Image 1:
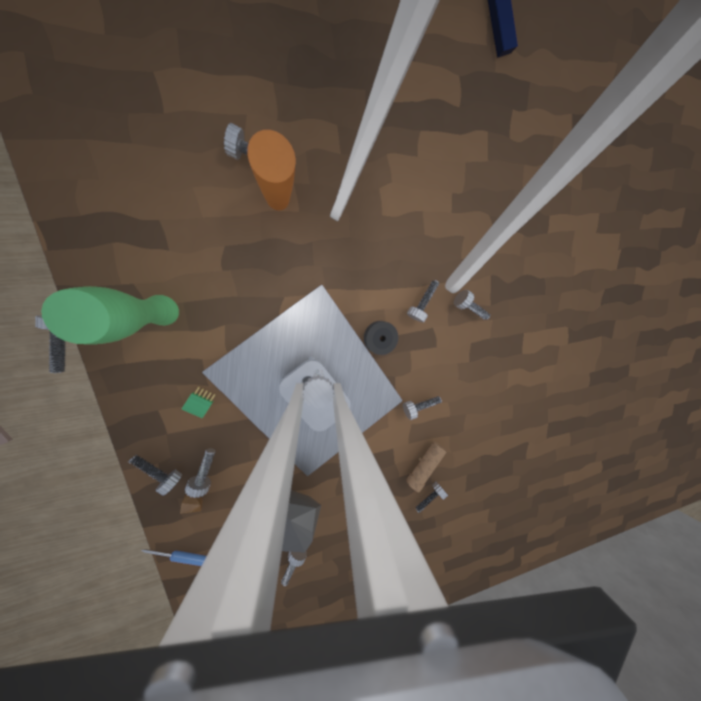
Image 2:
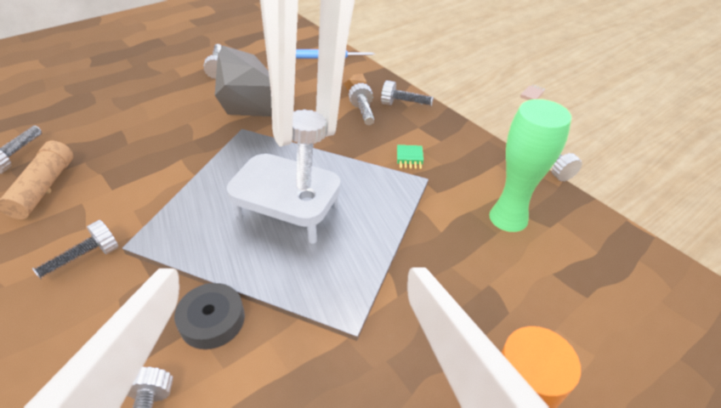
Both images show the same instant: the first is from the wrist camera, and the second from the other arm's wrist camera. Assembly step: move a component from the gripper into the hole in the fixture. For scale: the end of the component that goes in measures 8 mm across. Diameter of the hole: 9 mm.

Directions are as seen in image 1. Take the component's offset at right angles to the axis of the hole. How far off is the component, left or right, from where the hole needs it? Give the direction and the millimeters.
10.1 mm right

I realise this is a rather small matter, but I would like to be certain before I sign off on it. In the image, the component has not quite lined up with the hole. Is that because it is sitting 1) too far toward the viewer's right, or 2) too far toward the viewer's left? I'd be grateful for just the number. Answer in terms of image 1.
1

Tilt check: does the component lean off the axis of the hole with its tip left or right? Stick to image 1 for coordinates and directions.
Right

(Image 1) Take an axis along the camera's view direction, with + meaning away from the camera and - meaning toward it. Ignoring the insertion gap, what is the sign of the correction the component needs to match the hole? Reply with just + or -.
+

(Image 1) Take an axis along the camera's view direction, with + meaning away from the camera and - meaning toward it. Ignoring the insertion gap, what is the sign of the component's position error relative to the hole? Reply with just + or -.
-
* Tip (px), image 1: (318, 373)
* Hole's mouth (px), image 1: (307, 381)
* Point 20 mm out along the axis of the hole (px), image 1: (309, 390)
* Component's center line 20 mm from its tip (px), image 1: (318, 382)
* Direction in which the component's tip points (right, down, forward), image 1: [-0.13, -0.21, 0.97]
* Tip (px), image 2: (303, 186)
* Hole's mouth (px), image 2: (306, 194)
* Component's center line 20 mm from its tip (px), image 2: (304, 155)
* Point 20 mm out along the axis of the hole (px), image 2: (304, 168)
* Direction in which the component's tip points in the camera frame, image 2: [-0.11, 0.75, 0.65]
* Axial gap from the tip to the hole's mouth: 20.2 mm
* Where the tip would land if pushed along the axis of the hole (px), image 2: (306, 212)
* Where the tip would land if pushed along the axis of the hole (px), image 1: (316, 366)
